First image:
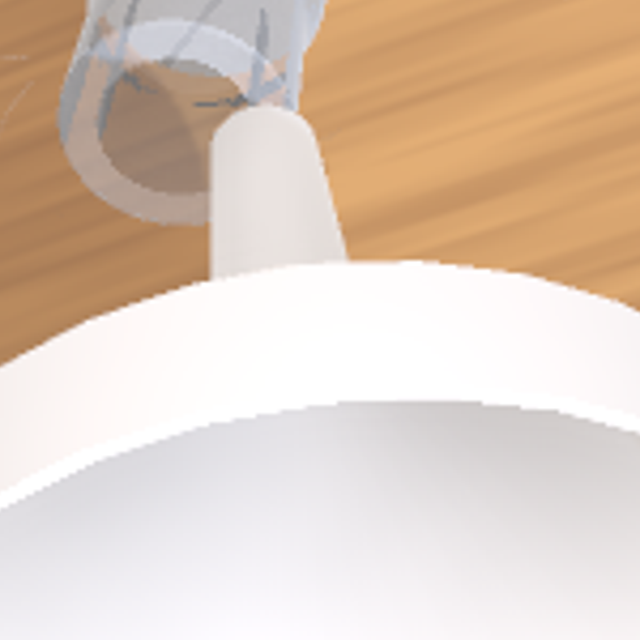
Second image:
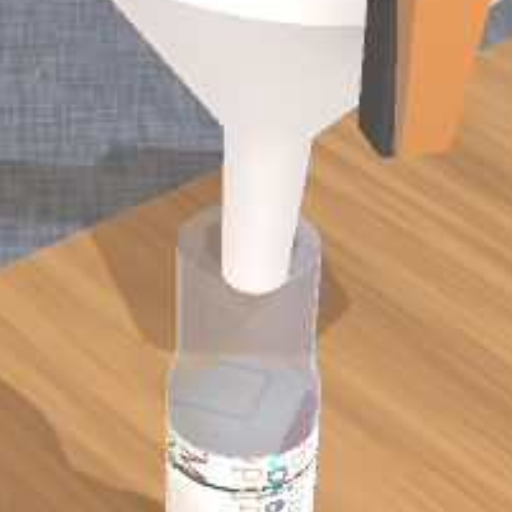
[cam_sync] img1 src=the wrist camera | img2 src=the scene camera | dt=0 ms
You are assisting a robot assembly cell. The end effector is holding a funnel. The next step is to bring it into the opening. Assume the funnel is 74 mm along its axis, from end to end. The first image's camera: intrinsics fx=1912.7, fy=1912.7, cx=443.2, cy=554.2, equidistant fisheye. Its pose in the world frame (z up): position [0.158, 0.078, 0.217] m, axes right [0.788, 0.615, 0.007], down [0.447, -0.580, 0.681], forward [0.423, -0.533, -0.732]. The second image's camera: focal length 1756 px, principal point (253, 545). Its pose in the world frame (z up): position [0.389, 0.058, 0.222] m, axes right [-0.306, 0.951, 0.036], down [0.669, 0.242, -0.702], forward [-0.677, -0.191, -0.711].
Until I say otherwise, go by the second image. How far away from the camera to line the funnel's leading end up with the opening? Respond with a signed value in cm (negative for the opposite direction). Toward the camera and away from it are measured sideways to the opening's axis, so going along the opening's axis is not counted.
0.78
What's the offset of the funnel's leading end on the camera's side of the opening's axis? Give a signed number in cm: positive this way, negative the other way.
0.78
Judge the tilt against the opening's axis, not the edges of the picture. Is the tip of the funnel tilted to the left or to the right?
The tip is tilted to the left.
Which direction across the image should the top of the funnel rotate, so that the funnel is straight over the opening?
Left
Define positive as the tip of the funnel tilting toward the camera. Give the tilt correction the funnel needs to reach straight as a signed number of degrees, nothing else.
7.4
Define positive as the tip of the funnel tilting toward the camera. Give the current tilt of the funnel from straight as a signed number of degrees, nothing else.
-7.4
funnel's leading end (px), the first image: (263, 151)
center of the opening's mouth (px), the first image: (175, 127)
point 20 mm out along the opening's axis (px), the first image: (147, 257)
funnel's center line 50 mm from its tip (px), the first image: (317, 544)
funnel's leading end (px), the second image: (254, 270)
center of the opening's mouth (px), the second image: (249, 241)
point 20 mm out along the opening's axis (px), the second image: (254, 118)
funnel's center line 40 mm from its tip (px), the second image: (279, 29)
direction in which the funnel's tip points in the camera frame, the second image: [-0.08, 0.60, 0.79]
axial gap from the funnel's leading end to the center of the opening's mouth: 0.07 cm
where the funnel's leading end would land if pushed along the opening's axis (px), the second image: (253, 274)
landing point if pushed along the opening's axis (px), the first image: (264, 147)
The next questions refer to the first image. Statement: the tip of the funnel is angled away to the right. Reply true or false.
false
